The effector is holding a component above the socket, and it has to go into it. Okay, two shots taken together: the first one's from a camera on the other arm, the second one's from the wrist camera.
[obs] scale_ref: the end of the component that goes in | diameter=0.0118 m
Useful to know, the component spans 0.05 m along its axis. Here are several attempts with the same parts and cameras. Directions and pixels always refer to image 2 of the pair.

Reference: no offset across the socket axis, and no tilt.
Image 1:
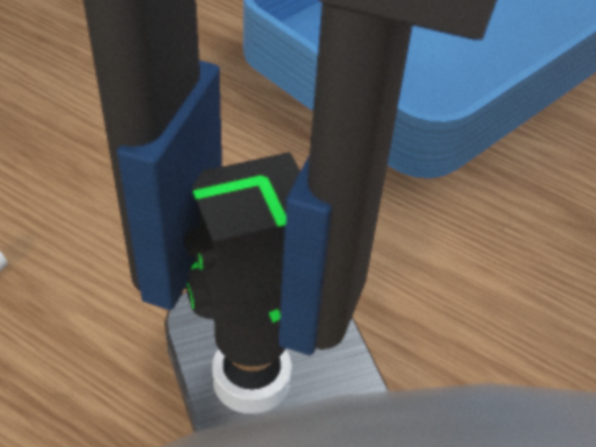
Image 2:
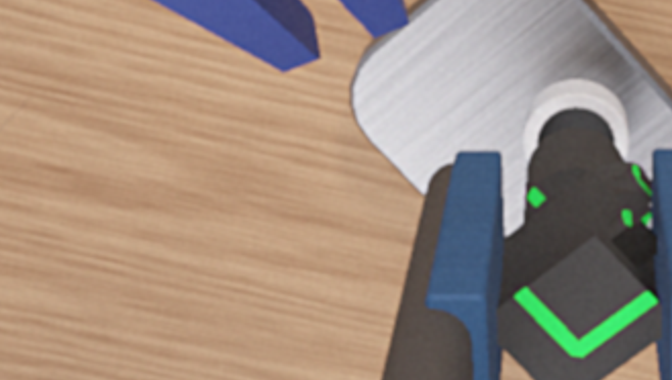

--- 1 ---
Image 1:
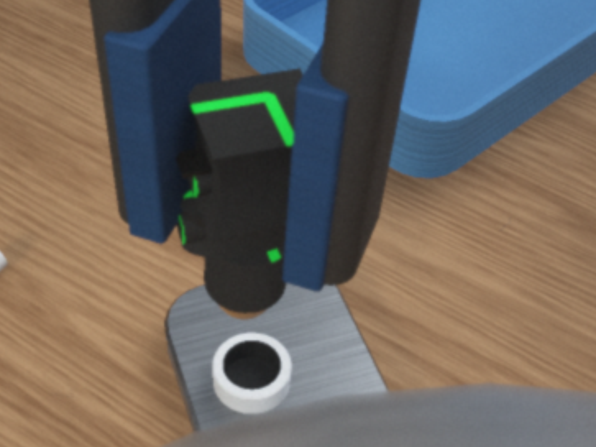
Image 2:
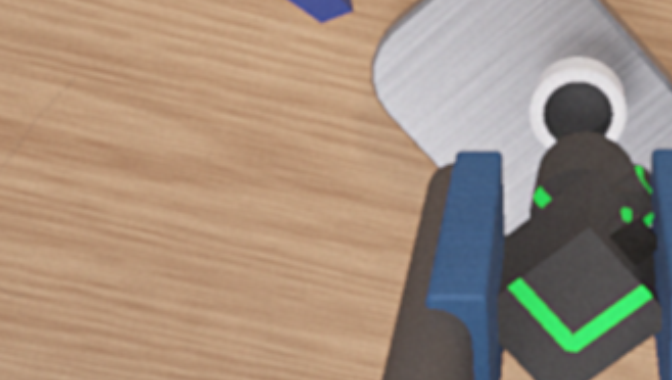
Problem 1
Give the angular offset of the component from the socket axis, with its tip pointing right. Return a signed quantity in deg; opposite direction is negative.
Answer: 3.1
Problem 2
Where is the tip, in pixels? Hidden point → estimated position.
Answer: [588, 163]
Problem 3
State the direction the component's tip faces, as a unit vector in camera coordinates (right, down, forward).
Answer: [0.07, -0.26, 0.96]

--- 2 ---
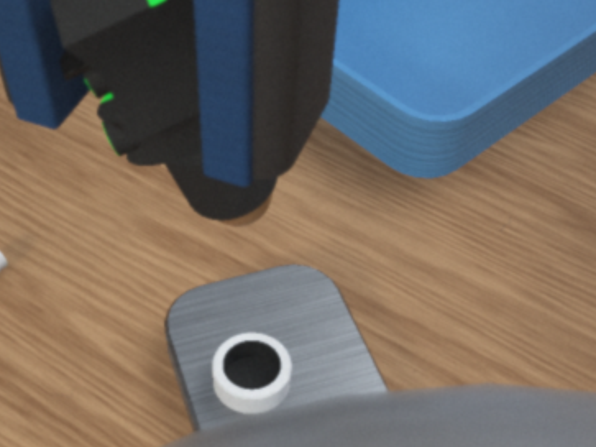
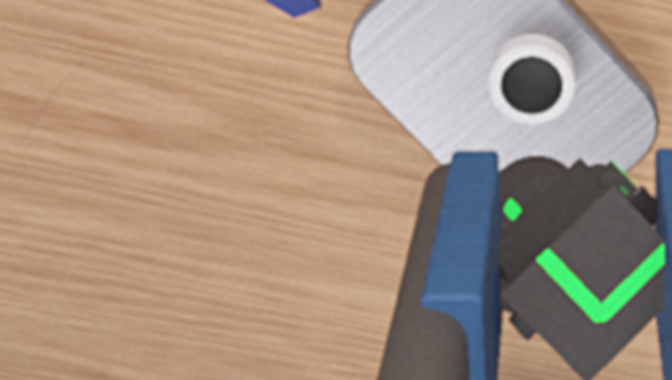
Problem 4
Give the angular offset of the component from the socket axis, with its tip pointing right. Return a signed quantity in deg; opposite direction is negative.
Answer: -11.8
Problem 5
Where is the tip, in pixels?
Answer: [526, 195]
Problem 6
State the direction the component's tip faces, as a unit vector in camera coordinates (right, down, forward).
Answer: [-0.21, -0.06, 0.98]

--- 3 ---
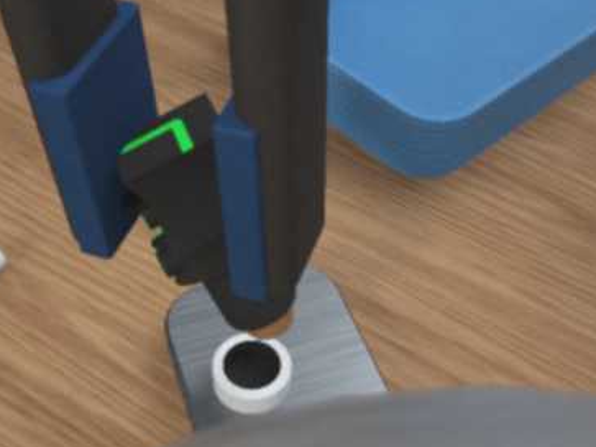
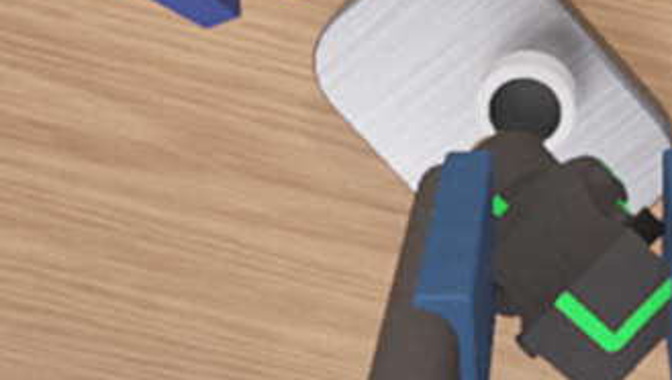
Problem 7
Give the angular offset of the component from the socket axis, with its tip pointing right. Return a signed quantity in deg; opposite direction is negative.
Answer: -24.5
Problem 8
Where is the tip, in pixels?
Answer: [493, 161]
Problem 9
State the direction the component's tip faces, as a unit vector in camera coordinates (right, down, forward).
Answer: [-0.36, -0.28, 0.89]

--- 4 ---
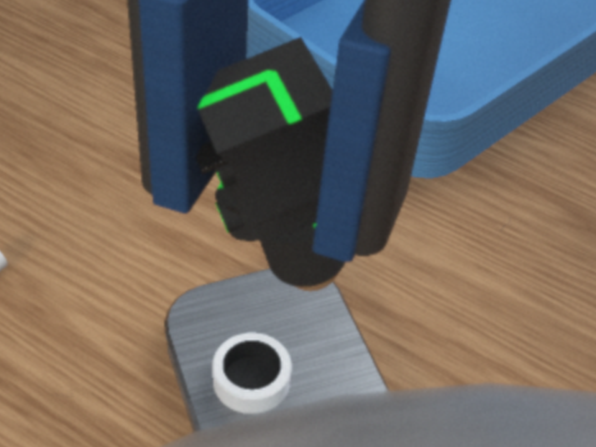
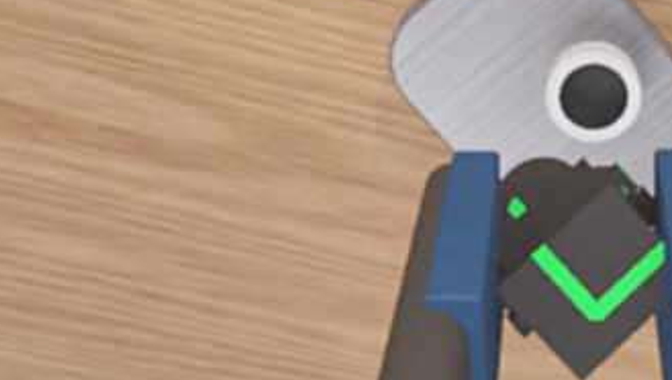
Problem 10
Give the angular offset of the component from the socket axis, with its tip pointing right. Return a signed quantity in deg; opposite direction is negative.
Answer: -10.3
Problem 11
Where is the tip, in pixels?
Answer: [536, 197]
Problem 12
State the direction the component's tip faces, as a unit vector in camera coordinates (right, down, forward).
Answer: [-0.17, -0.05, 0.98]
